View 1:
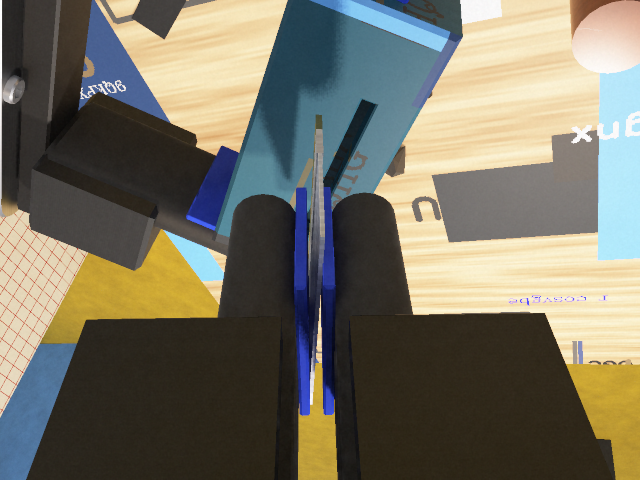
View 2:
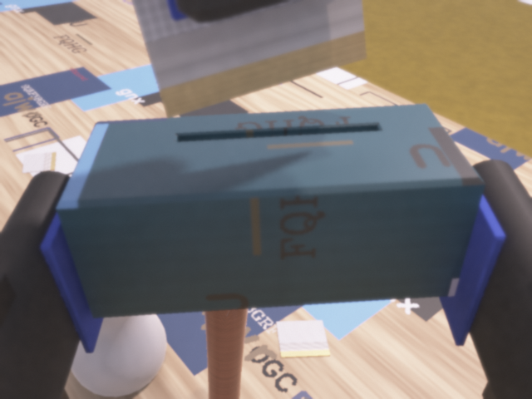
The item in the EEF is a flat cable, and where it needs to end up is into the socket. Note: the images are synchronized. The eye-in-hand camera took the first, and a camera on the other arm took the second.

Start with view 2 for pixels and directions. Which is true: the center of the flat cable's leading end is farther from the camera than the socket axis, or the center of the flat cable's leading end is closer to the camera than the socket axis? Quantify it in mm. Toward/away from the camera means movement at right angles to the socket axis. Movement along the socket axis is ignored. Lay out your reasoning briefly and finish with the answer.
View 2: leading end at x=270, y=86, socket at x=278, y=132
View 1: leading end at x=313, y=201, socket at x=333, y=176
Let g be the gap along the axis, d the offset away from view 2's camera, and s the offset to the right in view 2
s ≈ -1.0 mm
In view 2 it looks 6.3 mm out along the axis: 0.88 g + 0.48 d = 6.3
In view 1 it looks -2.3 mm across the axis (right is positive): 0.96 d - 0.28 s = -2.3
Solving: g = 8.6 mm, d = -2.7 mm
=> closer, 2.7 mm
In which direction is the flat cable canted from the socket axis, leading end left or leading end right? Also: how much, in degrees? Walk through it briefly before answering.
Leading end at x=270, y=86
10 mm back along its center line: x=256, y=12
If it were straight, that would be at x=268, y=12
The difference has a component of 12.4 px left
At about 7.79 px/mm, that's 12.4 / 7.79 = 1.6 mm
Its tail end leans asin(1.6 / 10) = 9° that way, so its leading end points right
=> right, 9°
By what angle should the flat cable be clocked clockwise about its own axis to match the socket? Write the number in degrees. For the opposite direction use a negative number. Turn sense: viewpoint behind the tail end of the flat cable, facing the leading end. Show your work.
Across its leading end, its midline runs from x=170, y=116 to x=362, y=58
Matched to the socket, that would run from x=169, y=106 to x=373, y=65
So it's rolled about 16° counterclockwise
=> 16
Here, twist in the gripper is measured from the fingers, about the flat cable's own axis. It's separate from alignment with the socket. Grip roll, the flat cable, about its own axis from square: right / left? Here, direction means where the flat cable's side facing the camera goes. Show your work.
Across its leading end, its midline runs from x=170, y=116 to x=362, y=58
Square in the fingers, that would run from x=171, y=118 to x=359, y=57
So it's rolled about 3° left
=> left
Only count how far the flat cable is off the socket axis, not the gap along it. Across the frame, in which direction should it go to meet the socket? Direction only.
right
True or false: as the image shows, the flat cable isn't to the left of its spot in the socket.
False
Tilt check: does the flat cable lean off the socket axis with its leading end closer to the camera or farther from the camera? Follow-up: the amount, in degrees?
closer, 5°
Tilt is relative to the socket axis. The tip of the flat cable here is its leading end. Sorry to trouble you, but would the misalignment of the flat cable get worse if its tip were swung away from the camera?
No
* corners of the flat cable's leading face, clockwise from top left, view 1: x=315, y=117, x=321, y=117, x=312, y=270, x=307, y=269
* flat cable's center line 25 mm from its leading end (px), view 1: x=315, y=321
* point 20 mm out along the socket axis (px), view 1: x=317, y=265
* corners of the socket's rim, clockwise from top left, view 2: x=177, y=134, x=377, y=123, x=380, y=129, x=176, y=141
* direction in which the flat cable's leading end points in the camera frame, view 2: [0.19, 0.84, 0.50]
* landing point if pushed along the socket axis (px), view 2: x=271, y=140
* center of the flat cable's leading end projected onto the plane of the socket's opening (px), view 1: x=320, y=165
